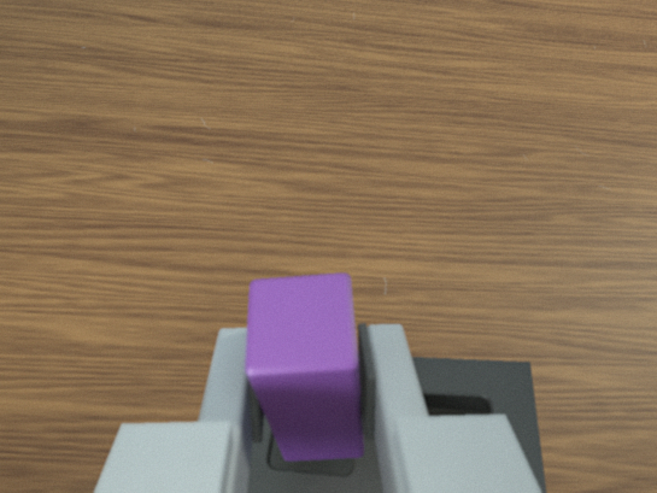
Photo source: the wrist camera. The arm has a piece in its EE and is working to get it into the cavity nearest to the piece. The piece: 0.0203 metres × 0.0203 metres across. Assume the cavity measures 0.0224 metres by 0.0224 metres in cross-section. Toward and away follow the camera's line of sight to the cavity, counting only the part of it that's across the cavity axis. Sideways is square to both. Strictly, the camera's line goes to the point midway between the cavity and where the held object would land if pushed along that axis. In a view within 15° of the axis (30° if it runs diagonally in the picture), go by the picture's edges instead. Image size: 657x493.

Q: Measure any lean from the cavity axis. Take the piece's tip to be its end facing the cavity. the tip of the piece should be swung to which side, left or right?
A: right
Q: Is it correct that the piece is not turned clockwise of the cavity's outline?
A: Yes
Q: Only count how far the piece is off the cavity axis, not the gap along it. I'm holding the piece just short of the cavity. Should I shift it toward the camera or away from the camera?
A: I should shift it away from the camera.
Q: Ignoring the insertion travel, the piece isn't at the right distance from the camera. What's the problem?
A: It's too close to the camera.
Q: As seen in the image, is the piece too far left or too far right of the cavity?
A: Too far right
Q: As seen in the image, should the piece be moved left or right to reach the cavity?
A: Left
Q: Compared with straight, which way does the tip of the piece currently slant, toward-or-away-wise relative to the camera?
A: Away from the camera
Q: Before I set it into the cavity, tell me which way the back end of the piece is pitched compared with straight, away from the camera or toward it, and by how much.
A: Toward the camera by 3°
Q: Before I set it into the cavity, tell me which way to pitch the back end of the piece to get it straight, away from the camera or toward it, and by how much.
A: Away from the camera by 3°
